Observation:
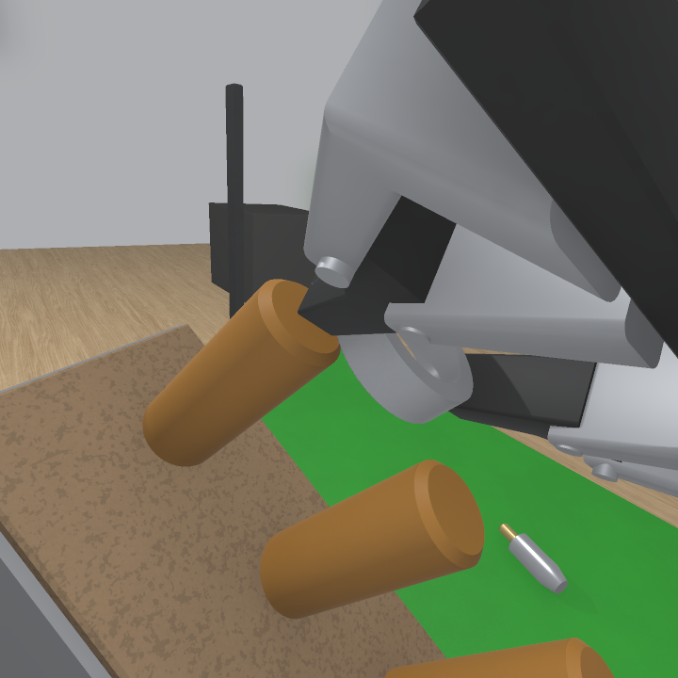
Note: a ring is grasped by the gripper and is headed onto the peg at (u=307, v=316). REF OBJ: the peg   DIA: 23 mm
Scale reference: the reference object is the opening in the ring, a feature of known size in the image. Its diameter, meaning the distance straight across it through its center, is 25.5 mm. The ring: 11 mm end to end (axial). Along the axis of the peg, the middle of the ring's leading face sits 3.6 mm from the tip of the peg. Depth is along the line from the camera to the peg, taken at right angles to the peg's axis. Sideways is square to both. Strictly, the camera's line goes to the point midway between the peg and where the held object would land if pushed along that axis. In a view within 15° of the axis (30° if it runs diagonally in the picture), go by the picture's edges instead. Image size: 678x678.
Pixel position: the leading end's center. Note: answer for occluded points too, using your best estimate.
(388, 357)

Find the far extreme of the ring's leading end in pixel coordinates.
(408, 335)

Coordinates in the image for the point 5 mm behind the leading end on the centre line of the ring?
(404, 345)

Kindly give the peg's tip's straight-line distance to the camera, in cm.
9.1 cm

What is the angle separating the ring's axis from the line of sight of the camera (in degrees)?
63

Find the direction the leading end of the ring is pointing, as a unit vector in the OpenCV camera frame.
[-0.67, 0.53, 0.52]

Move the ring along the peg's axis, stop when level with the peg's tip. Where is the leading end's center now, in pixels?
(377, 364)

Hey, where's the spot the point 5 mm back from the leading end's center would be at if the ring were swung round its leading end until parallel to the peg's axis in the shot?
(404, 345)

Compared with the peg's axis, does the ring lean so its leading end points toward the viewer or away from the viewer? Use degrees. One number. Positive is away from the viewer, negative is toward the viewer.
0

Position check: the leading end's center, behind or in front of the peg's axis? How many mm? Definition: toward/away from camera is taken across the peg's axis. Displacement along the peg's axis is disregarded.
11.1 mm behind
